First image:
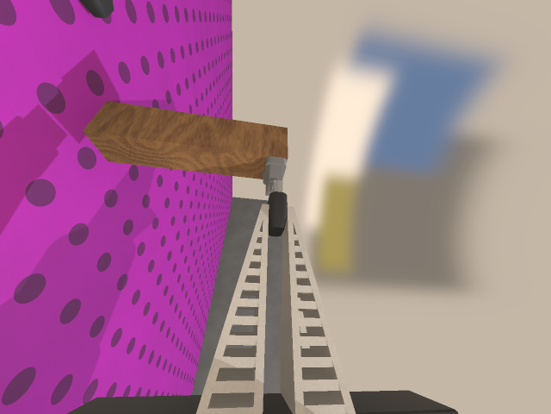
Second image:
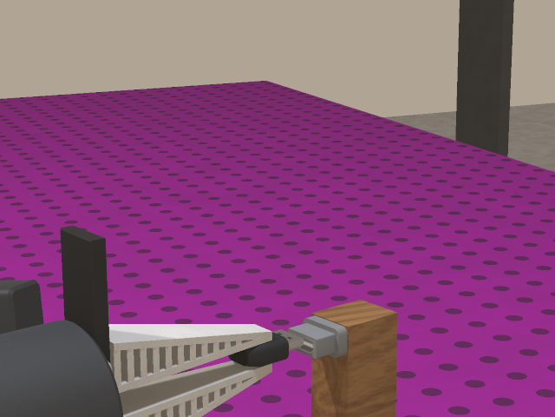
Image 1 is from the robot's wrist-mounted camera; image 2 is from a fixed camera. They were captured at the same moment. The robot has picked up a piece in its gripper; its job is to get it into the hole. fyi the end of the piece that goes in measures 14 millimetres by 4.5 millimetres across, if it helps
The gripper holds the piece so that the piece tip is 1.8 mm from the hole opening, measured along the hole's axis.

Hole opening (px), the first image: [273, 187]
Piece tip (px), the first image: [276, 187]
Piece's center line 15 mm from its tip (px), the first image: [276, 209]
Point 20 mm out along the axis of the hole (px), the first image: [272, 217]
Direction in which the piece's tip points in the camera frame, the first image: [0.02, -0.87, 0.49]
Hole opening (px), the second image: [301, 343]
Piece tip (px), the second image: [292, 338]
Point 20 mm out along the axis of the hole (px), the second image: [263, 354]
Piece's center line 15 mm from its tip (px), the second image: [263, 347]
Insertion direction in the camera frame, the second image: [0.77, -0.16, 0.61]
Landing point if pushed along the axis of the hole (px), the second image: [296, 337]
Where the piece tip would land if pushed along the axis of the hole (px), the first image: [276, 184]
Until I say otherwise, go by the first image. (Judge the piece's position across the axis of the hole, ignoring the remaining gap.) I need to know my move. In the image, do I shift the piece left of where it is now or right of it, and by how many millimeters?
Left of it, 1.8 mm
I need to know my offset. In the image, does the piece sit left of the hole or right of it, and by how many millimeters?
Right of it, 1.8 mm
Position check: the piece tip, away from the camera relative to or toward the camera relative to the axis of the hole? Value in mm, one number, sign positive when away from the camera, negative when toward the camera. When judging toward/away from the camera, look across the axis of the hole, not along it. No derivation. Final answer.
-3.4
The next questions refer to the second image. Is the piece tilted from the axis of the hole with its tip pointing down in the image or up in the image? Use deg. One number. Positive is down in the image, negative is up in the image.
0
